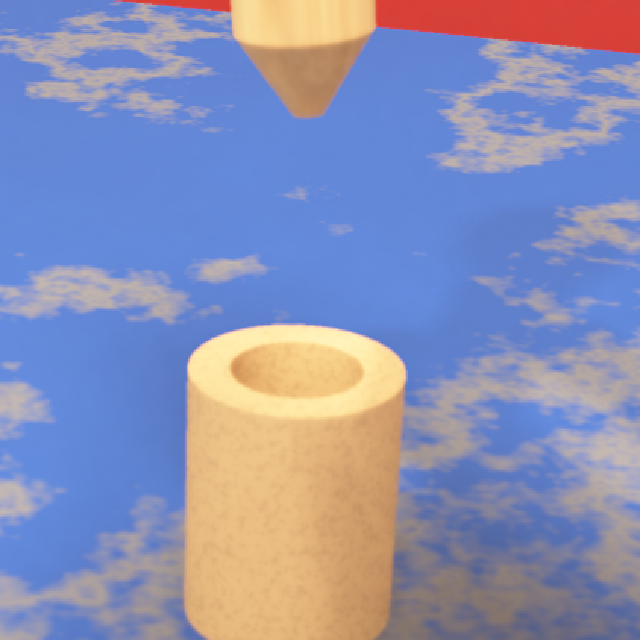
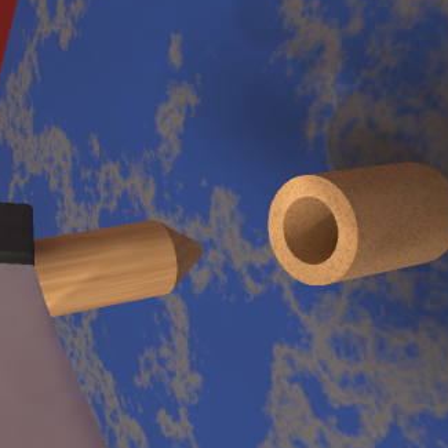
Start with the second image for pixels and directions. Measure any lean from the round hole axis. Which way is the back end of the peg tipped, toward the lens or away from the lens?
Away from the lens

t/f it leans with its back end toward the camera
false
